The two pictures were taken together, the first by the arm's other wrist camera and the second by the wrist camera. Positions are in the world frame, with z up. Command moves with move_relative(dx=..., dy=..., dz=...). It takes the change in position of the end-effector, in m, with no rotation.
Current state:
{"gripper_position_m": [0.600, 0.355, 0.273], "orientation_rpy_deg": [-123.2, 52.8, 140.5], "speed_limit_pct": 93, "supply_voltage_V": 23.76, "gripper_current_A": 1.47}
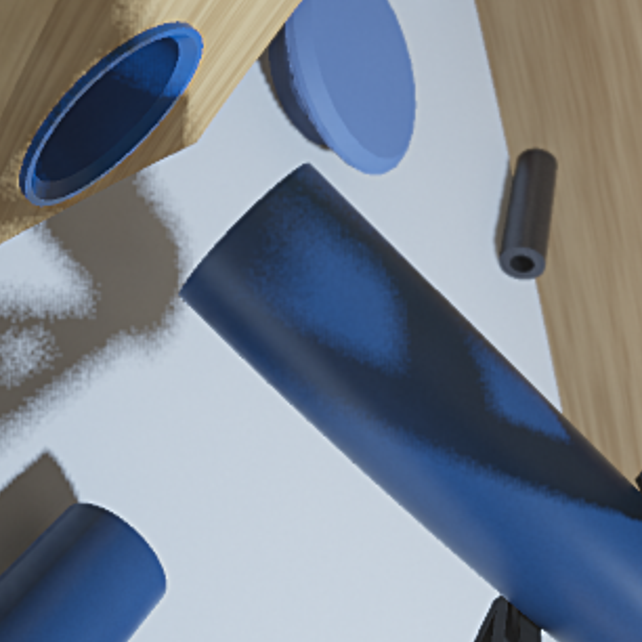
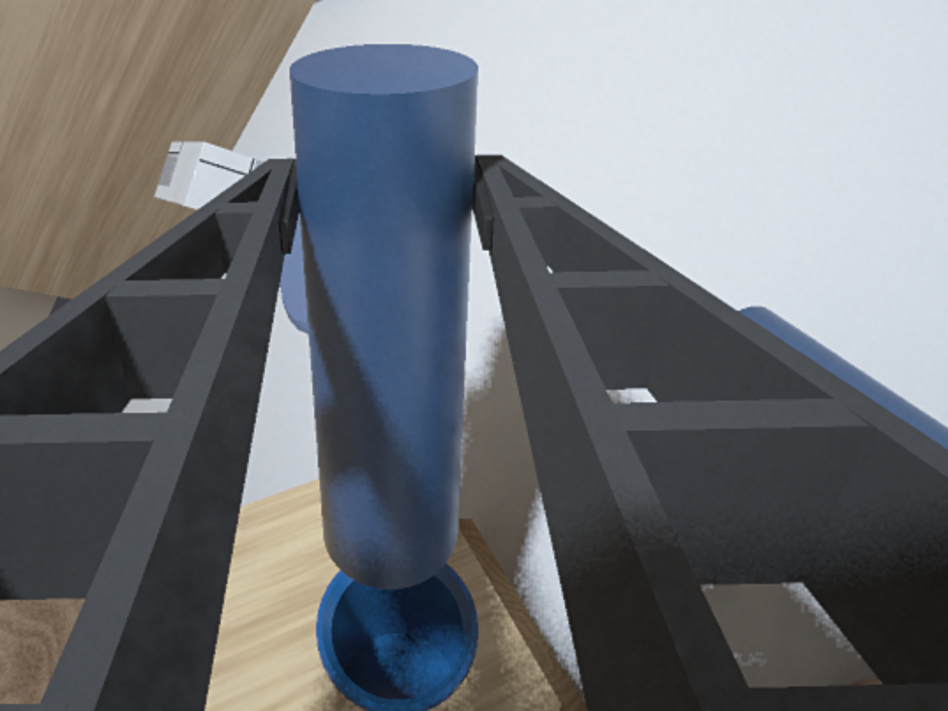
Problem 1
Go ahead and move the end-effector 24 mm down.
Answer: move_relative(dx=0.000, dy=0.000, dz=-0.024)
